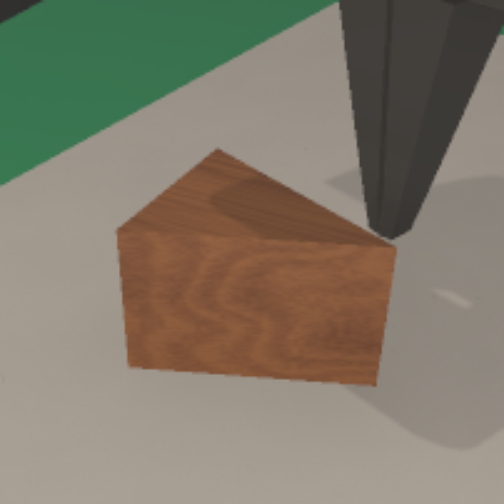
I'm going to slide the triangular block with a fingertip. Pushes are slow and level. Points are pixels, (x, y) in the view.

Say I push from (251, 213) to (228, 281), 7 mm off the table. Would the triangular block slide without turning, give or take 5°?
No

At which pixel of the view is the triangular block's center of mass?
(239, 276)

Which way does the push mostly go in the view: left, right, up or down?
down
